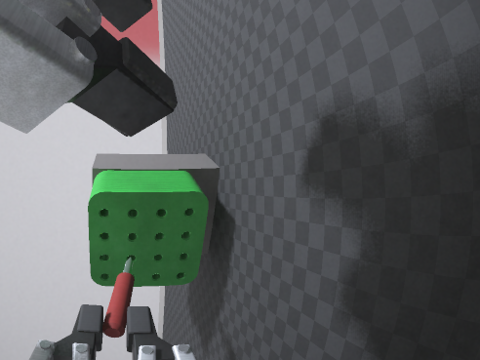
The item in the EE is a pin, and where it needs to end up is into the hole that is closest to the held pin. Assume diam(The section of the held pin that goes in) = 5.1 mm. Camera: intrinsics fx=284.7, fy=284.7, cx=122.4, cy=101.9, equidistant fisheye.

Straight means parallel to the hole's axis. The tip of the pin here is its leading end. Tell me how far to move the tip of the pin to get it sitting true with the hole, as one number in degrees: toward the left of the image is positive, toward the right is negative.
7.2°
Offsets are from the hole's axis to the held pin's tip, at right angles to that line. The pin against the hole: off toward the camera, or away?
toward the camera
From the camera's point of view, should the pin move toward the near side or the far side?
Toward the far side.
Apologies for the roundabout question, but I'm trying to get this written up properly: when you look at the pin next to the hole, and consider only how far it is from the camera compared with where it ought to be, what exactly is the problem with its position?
It's too close to the camera
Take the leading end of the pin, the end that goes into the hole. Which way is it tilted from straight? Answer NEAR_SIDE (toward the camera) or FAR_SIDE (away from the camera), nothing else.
FAR_SIDE
